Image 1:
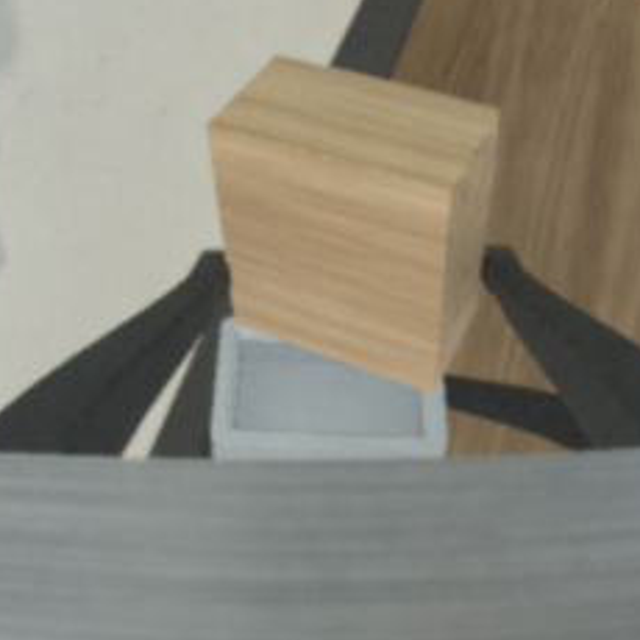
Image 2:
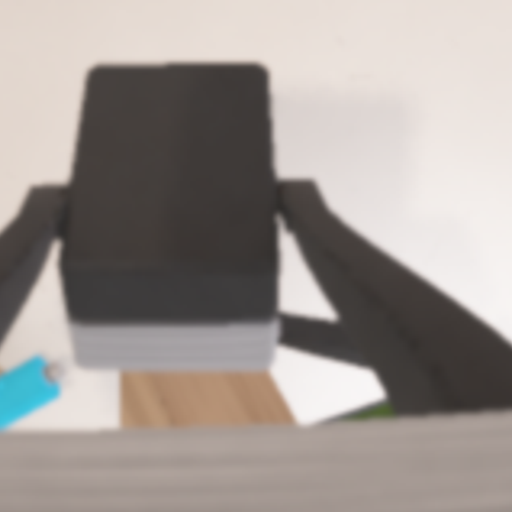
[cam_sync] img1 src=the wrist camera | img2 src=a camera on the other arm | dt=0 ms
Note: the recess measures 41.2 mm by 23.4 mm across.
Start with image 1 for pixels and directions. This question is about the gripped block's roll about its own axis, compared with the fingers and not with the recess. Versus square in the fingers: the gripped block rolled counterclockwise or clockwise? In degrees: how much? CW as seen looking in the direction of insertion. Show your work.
Across its leading end, its midline runs from (264,284) to (456,349)
Square in the fingers, that would run from (251,317) to (462,314)
So it's rolled about 26° clockwise
Answer: Clockwise, 26°
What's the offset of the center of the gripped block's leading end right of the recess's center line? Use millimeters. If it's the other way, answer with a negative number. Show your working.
Leading end at (357,316), recess at (330,381)
Gap along the axis ≈ 31.6 mm
Pushed straight in, it lands at (343,403)
Its miss has a component of 15.7 px right
Scale that way ≈ 4.56 px/mm
Offset = 15.7 / 4.56 = 3.4 mm
Answer: 3.4
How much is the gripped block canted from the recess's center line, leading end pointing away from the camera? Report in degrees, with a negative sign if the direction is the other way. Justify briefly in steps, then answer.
Leading end at (357,316)
30 mm back along its center line: (355,195)
If it were straight, that would be at (374,206)
The difference has a component of 9.5 px away from the camera
At about 4.27 px/mm, that's 9.5 / 4.27 = 2.2 mm
Its rear end leans asin(2.2 / 30) = 4° that way, so its leading end points toward the camera
Answer: -4
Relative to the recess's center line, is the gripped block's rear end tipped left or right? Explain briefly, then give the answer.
Leading end at (357,316)
30 mm back along its center line: (355,195)
If it were straight, that would be at (374,206)
The difference has a component of 20.2 px left
At about 6.02 px/mm, that's 20.2 / 6.02 = 3.4 mm
Its rear end leans asin(3.4 / 30) = 7° that way, so its leading end points right
Answer: Left
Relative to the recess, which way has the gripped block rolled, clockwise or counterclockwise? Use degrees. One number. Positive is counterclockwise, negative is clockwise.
-26
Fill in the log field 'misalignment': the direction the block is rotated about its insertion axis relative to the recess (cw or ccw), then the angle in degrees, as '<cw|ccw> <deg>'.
cw 26
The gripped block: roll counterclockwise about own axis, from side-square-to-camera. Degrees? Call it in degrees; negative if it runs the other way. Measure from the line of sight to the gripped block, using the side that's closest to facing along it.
-26
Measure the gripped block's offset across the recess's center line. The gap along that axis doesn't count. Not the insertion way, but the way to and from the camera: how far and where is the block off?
5.1 mm too close to the camera
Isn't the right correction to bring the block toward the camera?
No
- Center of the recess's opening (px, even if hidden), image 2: (178,255)
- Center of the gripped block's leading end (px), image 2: (211,377)
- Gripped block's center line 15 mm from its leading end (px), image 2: (206,414)
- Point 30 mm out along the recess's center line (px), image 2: (183,360)
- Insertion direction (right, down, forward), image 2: [-0.04, -0.73, -0.68]
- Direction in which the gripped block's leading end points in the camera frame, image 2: [0.04, -0.65, -0.76]
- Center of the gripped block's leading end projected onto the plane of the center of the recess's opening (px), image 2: (209,266)
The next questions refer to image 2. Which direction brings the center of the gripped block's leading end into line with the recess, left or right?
Left
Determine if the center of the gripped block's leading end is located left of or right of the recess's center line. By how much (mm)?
Right, 5.3 mm
